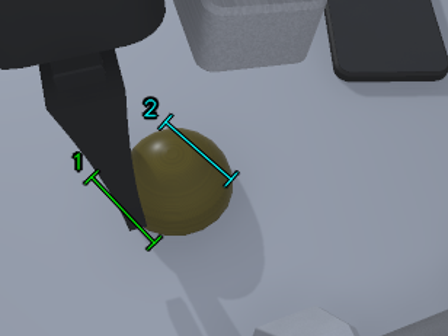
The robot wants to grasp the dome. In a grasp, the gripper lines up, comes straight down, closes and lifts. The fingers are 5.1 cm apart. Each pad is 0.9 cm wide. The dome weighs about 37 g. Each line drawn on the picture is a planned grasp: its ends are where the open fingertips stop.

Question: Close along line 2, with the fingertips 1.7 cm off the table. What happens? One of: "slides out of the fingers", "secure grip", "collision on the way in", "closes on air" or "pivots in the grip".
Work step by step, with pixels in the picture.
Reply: Open fingertips: (165, 122) and (231, 179)
Way in: clear.
The fingers overlap it by 1.1 cm from their tips.
They meet a corner or a slope.
That's too steep for friction to hold.
Answer: slides out of the fingers
